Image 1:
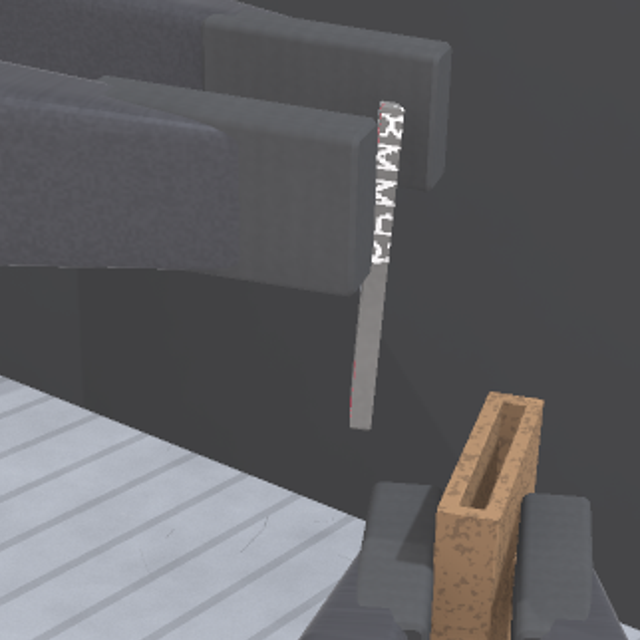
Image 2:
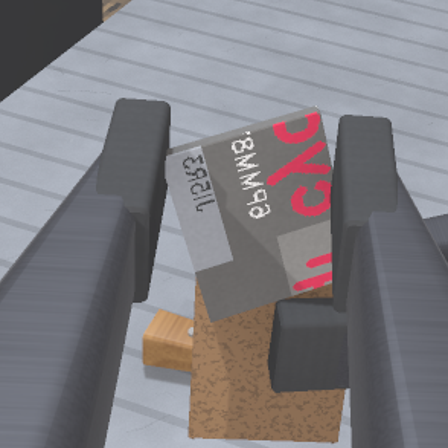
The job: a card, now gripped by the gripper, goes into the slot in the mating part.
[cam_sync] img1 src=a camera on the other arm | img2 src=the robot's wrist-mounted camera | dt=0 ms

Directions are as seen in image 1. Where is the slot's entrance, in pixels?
[494, 451]
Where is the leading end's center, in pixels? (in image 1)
[360, 404]
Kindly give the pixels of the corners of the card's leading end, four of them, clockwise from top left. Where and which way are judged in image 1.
[351, 381], [369, 383], [370, 431], [349, 428]
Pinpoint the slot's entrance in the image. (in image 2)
[281, 251]
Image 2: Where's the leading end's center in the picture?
[282, 295]
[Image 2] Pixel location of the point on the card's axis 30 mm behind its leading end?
[242, 142]
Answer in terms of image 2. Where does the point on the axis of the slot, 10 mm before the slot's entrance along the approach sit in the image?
[285, 205]
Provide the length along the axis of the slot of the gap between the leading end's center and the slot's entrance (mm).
3 mm
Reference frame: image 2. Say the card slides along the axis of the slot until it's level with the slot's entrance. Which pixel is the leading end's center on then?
[281, 311]
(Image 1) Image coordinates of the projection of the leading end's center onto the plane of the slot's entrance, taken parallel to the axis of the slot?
[359, 431]
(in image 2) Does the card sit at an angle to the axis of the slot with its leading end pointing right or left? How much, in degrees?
Right, 15.5°
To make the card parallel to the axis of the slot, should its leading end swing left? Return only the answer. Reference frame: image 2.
Yes
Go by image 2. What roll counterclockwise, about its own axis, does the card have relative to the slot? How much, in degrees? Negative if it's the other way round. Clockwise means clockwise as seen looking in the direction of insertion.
14.1
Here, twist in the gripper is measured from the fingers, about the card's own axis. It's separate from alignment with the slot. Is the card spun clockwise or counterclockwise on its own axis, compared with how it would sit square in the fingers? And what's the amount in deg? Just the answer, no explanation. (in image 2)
Counterclockwise, 14.1°
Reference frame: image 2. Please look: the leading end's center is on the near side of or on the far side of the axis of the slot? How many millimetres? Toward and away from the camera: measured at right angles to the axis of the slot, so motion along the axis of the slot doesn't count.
Near side, 15 mm
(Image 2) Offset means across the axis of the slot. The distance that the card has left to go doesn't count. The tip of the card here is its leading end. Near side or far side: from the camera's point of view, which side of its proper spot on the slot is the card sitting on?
Near side
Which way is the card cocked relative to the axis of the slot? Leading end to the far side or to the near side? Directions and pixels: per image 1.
Near side
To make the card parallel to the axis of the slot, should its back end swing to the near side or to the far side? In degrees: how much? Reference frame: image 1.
Near side, 15.3°
